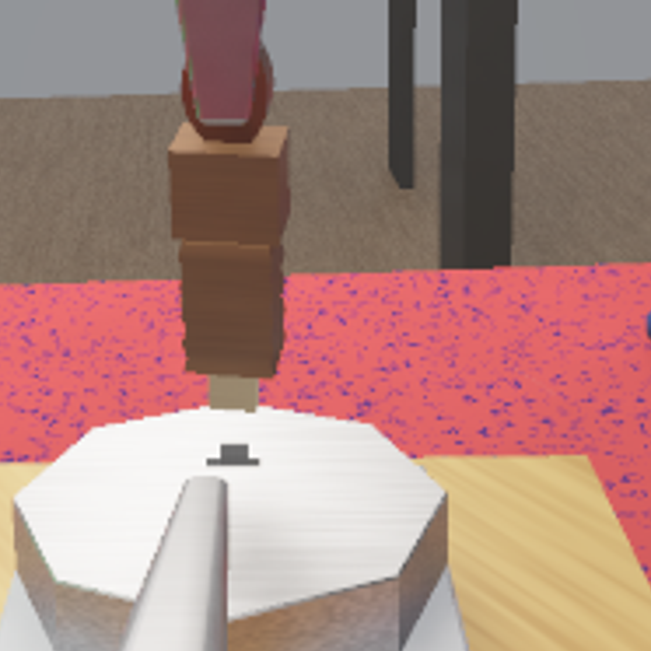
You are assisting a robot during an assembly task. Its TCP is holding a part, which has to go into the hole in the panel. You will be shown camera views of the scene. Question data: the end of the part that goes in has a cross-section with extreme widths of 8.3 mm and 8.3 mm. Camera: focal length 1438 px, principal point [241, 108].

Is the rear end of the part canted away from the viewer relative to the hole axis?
no
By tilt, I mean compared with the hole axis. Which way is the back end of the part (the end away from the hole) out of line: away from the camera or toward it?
Toward it
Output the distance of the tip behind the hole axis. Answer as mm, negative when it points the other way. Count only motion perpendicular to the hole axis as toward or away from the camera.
-2.0
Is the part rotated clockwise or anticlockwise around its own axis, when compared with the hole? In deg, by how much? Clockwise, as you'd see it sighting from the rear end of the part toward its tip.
Can't tell exactly from this view: somewhere between 24 degrees clockwise and 11 degrees anticlockwise. A closer look or another angle would help.
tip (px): [237, 397]
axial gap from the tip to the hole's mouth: 11.6 mm
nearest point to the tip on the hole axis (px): [232, 393]
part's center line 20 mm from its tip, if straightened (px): [234, 286]
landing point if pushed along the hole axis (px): [238, 460]
